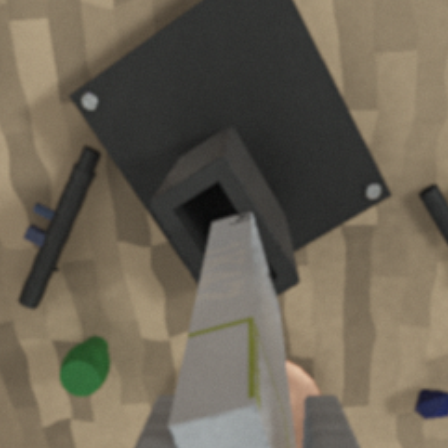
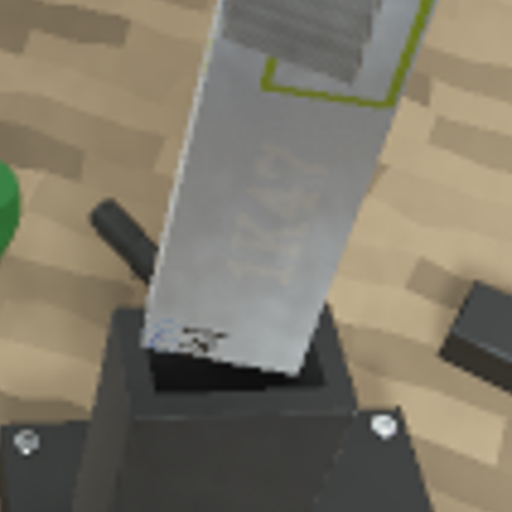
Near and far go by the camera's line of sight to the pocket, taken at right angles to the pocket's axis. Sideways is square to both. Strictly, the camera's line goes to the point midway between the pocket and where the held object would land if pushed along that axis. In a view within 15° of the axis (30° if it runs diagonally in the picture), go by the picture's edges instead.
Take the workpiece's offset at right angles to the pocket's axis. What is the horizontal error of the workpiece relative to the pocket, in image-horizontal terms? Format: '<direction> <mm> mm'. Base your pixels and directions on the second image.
left 2.9 mm
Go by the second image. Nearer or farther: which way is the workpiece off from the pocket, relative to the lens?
Nearer
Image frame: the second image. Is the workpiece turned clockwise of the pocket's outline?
Yes.
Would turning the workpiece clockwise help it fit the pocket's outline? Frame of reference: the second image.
No.
